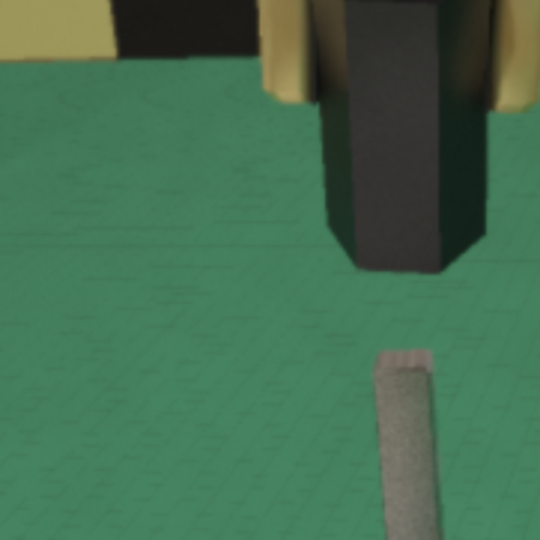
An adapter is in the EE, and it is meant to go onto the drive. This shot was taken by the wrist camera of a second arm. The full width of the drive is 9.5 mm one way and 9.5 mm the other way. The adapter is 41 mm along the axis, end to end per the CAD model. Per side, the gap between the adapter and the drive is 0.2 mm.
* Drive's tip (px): [402, 358]
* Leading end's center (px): [406, 231]
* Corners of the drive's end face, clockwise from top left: [380, 350], [428, 348], [425, 366], [376, 367]
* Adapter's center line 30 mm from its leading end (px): [401, 43]
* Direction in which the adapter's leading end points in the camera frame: [0.00, 0.73, 0.68]
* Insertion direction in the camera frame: [0.06, 0.92, 0.39]
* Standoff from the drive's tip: 28.6 mm
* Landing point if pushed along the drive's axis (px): [418, 417]

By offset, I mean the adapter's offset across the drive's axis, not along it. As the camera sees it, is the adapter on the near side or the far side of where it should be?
the near side

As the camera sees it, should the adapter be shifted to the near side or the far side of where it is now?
the far side

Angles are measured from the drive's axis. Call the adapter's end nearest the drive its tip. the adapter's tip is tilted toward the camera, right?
no

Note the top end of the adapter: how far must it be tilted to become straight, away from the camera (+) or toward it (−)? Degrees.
19.9°

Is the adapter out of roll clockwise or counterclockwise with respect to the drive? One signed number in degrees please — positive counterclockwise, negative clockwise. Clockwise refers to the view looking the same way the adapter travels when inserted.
26.1

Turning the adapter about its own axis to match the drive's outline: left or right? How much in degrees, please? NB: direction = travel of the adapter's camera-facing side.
Left, 26.1°
